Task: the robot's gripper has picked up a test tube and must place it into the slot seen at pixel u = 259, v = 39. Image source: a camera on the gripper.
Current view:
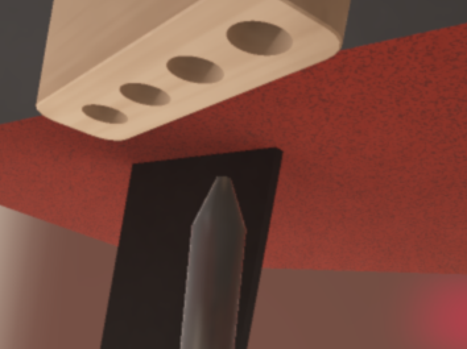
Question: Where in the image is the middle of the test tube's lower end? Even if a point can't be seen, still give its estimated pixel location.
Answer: (223, 178)

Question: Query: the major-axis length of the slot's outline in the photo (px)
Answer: 67

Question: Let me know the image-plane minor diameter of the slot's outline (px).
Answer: 34

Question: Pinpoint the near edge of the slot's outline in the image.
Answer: (262, 21)

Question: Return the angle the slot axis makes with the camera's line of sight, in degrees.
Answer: 64

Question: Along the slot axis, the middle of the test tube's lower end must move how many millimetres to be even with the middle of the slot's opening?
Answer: 23.3 mm

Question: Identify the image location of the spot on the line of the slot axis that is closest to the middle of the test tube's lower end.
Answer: (236, 162)

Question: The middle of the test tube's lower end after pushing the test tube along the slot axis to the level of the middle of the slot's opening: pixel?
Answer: (244, 65)

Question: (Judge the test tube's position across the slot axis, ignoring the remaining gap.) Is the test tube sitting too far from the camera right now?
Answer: Yes

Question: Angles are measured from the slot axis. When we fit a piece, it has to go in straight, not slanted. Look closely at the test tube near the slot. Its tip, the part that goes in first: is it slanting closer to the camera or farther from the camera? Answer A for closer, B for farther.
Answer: A

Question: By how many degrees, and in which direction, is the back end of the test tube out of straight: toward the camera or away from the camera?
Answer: 3°, away from the camera

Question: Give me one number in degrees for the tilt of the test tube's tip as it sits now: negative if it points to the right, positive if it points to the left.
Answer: +5°

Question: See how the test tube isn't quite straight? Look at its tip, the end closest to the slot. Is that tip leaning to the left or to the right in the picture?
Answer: Left

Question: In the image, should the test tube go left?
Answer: No

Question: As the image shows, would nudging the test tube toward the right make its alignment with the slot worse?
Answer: No
